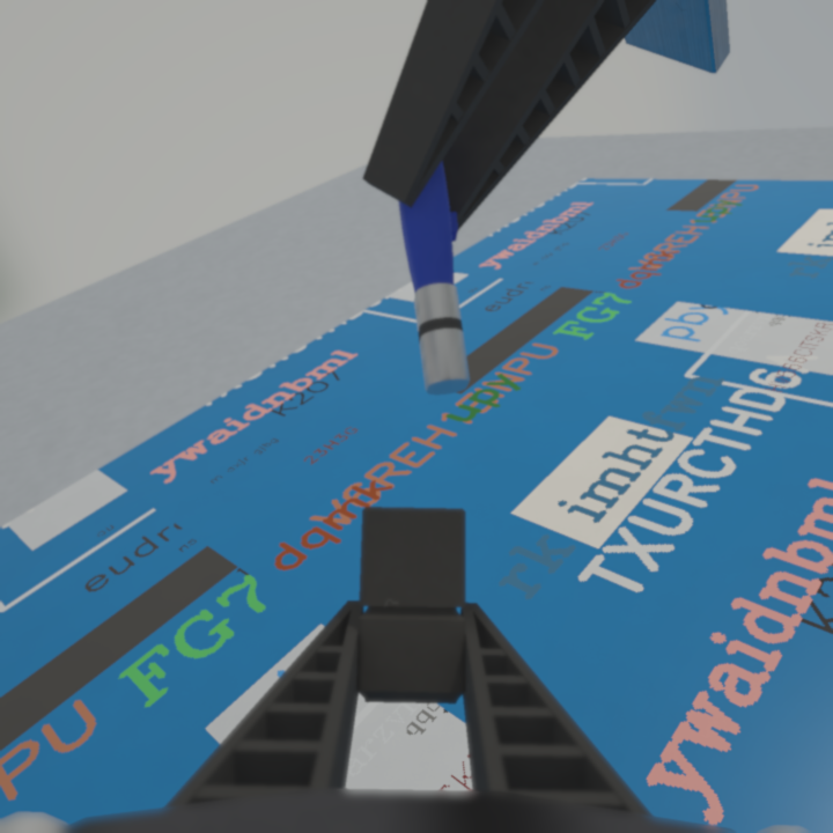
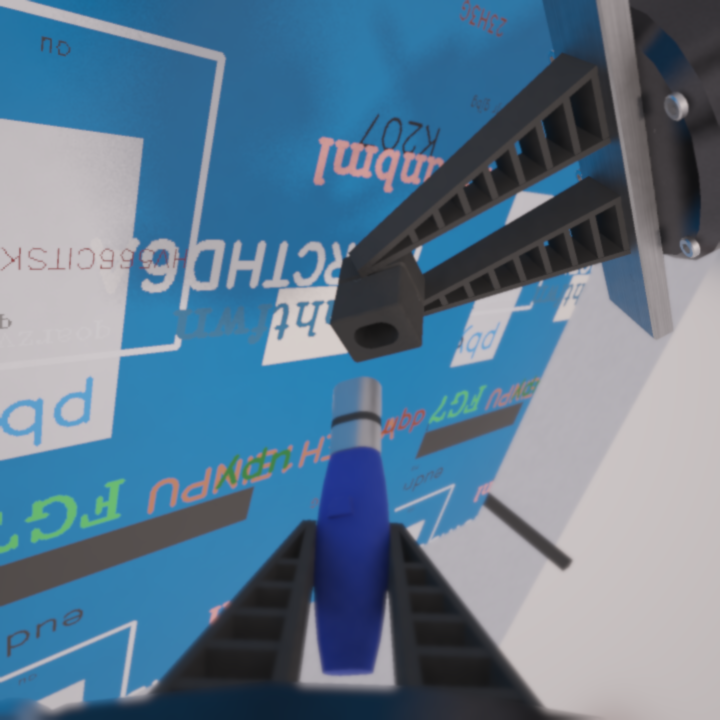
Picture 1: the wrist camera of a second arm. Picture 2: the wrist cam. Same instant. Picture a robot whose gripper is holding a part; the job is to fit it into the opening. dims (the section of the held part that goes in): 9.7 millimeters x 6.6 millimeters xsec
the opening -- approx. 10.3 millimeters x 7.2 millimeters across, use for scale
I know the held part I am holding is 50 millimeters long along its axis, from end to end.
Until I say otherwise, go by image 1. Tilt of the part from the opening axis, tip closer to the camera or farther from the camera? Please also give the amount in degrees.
farther, 1.2°
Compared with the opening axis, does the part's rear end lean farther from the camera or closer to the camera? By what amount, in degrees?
closer, 1.2°
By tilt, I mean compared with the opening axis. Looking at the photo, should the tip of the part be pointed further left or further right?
It should be pointed further left.
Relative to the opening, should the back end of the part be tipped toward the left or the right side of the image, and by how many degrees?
Toward the right side, 7.9 degrees
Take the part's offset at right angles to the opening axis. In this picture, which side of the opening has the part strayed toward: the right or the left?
It has strayed toward the right.
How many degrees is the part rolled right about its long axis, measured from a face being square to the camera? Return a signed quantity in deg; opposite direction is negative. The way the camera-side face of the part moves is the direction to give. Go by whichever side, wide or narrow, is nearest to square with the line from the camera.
6.7
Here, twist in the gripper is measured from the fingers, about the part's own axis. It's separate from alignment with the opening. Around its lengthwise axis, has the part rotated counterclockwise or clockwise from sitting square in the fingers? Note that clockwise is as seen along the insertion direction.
counterclockwise
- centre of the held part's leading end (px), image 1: [447, 387]
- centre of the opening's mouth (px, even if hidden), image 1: [414, 512]
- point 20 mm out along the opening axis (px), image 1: [416, 380]
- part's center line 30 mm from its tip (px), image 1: [423, 208]
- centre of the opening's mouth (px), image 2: [376, 335]
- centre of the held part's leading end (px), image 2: [357, 387]
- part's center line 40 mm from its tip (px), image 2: [350, 602]
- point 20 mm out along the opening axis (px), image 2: [367, 405]
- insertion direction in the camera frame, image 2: [0.10, -0.72, 0.68]
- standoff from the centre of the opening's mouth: 19.1 mm
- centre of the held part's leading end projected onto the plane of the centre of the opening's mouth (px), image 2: [366, 320]
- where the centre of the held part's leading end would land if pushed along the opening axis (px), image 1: [446, 513]
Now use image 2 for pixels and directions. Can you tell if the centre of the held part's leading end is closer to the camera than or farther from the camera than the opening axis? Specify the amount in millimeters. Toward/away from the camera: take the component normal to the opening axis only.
closer, 4.1 mm
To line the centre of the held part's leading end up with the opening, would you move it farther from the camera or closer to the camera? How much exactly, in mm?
farther, 4.1 mm
